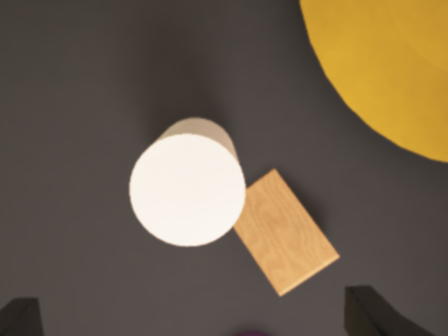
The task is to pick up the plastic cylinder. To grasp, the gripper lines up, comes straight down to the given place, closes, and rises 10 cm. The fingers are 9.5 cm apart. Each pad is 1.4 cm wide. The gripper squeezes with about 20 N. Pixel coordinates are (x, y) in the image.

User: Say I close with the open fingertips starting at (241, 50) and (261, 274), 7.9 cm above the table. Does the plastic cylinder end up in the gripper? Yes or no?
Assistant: No
